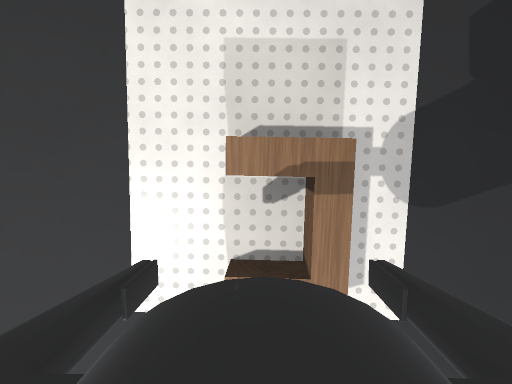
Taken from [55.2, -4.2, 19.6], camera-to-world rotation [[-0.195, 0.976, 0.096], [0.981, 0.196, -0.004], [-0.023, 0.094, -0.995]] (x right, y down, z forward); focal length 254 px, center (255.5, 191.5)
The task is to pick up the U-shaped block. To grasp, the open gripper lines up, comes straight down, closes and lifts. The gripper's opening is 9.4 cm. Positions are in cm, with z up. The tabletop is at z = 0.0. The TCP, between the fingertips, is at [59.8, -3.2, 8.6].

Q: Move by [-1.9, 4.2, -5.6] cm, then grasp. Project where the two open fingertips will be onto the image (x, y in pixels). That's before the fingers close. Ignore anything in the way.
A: [259, 223] and [402, 222]

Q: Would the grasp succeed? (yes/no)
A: yes

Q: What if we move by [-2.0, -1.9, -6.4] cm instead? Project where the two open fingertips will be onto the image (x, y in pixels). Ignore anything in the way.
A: [173, 201] and [308, 200]

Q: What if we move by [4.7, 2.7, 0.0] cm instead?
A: [199, 377] and [402, 380]
